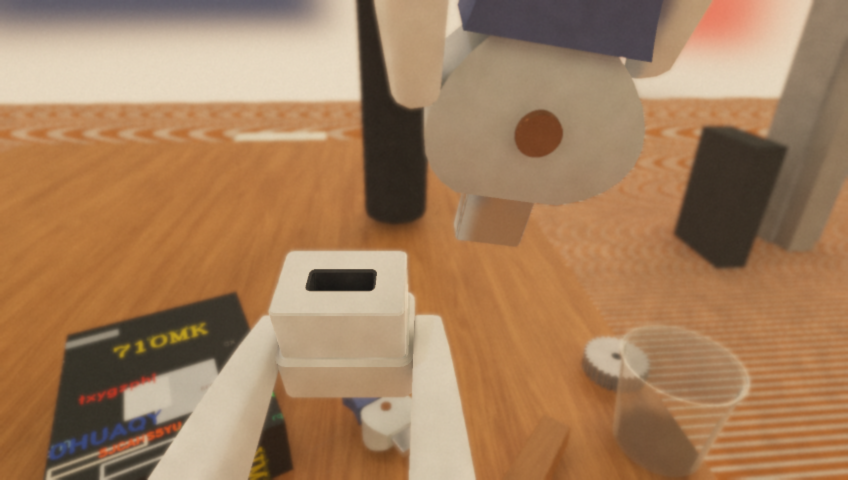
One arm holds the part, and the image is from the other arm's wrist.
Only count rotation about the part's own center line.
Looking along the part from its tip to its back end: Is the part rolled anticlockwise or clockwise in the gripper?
anticlockwise
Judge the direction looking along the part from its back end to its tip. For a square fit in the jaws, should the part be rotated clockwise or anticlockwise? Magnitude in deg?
anticlockwise, 18°
